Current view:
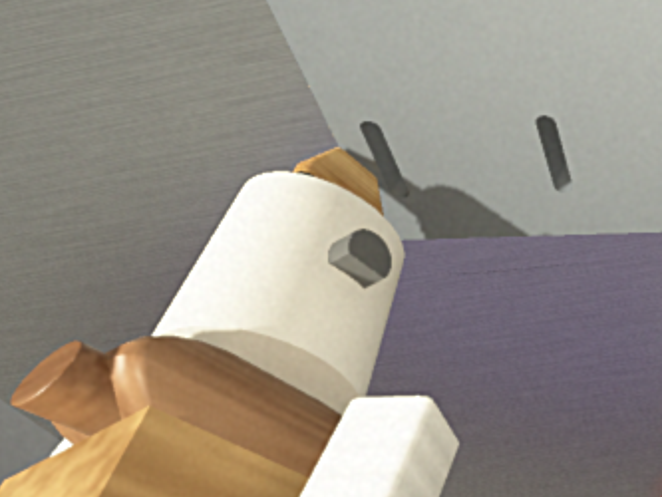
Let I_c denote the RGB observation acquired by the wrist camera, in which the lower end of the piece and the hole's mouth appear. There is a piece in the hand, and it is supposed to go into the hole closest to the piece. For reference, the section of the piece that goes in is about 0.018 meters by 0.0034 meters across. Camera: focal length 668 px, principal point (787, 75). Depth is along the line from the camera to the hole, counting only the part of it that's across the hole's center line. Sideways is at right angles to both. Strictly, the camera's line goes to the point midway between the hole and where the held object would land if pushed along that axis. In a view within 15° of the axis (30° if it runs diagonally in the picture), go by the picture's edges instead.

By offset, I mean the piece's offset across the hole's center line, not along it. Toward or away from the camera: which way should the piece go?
Toward the camera

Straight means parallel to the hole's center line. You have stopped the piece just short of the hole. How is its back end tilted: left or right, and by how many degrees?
Right, 10°

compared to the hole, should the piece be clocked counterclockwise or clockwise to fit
clockwise

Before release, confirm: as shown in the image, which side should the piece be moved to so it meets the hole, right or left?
Right

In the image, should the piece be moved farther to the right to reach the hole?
Yes

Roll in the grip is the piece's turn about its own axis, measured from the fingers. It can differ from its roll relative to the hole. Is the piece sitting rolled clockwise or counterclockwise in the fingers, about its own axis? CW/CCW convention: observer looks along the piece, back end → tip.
counterclockwise
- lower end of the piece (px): (355, 165)
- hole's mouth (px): (385, 161)
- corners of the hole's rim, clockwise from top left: (357, 122), (377, 121), (411, 197), (392, 197)
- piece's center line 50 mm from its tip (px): (243, 427)
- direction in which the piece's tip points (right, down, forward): [-0.25, -0.53, 0.81]
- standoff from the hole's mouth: 0.8 mm
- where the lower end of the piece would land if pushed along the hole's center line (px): (357, 162)
